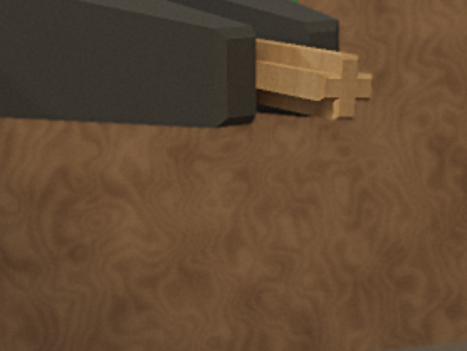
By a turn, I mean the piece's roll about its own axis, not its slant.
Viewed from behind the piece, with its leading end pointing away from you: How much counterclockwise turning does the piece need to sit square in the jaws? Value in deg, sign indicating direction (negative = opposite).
-5
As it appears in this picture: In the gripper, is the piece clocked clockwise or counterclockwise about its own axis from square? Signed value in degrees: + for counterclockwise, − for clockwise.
-5
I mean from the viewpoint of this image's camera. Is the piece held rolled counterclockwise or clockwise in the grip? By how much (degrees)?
5° clockwise
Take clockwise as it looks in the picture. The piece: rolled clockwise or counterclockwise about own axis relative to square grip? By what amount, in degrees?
5° clockwise
